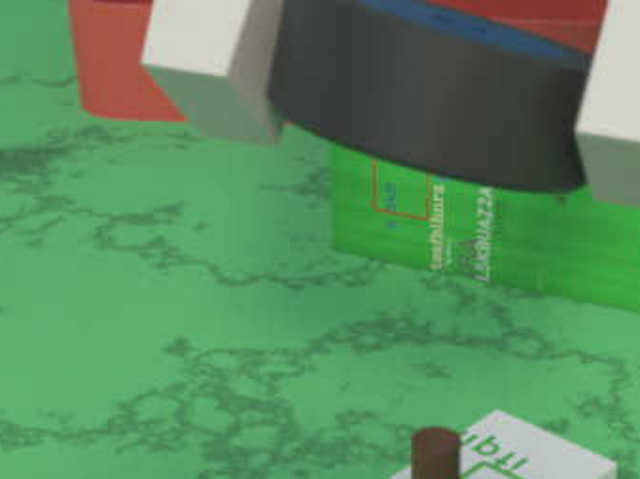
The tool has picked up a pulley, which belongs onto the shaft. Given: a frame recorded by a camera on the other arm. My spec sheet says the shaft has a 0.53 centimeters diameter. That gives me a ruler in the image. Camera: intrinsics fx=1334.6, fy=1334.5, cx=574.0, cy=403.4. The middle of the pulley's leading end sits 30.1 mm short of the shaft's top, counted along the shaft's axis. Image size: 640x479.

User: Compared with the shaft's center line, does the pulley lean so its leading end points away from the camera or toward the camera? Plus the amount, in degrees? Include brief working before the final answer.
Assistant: If it were straight, the pulley would be seen about 69° from end-on
It's seen about 80° from end-on
Its rear end leans 80 - 69 = 11° away from the camera, so its leading end points toward the camera
=> Toward, 11°
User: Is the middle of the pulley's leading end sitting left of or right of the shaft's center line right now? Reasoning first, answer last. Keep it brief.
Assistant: Leading end at [429, 142], shaft at [436, 439]
Gap along the axis ≈ 30.1 mm
Pushed straight on, it lands at [426, 404]
Its miss has a component of 9.8 px left
Scale that way ≈ 9.37 px/mm
Offset = 9.8 / 9.37 = 1.0 mm
=> Left
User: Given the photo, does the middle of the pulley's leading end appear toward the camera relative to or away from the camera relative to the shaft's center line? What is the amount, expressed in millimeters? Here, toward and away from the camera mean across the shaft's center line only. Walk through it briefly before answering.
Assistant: Leading end at [429, 142], shaft at [436, 439]
Gap along the axis ≈ 30.1 mm
Pushed straight on, it lands at [426, 404]
Its miss has a component of 35.3 px away from the camera
Scale that way ≈ 5.03 px/mm
Offset = 35.3 / 5.03 = 7.0 mm
=> Away, 7.0 mm
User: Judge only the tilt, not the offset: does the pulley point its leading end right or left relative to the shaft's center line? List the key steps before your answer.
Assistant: Leading end at [429, 142]
10 mm back along its center line: [454, 40]
If it were straight, that would be at [430, 41]
The difference has a component of 23.9 px right
At about 10.64 px/mm, that's 23.9 / 10.64 = 2.2 mm
Its rear end leans asin(2.2 / 10) = 13° that way, so its leading end points left
=> Left
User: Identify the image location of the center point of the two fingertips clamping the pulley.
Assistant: [415, 140]
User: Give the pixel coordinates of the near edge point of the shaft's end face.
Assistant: [436, 454]
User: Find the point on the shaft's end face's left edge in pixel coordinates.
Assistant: [410, 439]
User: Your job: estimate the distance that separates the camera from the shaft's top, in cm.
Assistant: 14.1 cm
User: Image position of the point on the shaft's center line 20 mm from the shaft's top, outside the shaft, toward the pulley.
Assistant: [438, 268]
